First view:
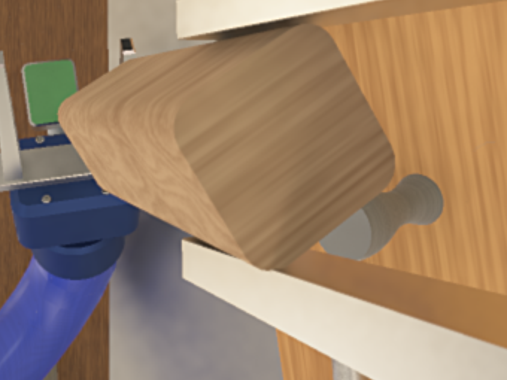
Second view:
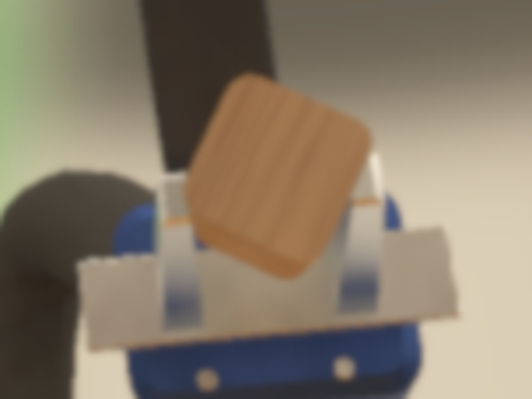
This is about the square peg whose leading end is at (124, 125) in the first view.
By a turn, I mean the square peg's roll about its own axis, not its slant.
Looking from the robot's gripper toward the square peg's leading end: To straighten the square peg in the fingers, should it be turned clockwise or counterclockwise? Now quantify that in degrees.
clockwise, 31.2°
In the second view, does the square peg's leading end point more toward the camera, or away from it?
toward
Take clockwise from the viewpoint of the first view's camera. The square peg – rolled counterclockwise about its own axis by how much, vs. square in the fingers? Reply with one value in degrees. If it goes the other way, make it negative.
31.2
